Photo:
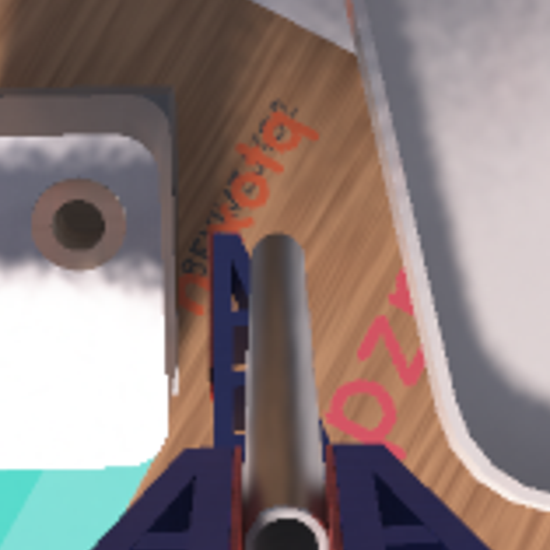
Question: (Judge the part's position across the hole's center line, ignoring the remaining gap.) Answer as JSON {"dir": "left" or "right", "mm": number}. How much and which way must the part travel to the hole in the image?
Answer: {"dir": "left", "mm": 35.4}
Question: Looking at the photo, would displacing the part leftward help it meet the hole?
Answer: Yes
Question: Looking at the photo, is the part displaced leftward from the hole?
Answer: No
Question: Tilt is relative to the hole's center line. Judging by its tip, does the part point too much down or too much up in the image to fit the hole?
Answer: down
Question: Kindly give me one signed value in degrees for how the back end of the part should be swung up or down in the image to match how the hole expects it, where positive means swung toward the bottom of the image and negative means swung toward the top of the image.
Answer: +2°
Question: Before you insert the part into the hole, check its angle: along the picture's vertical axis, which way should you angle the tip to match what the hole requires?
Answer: Up
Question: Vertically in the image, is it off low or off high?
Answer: High
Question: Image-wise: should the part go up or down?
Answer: Down
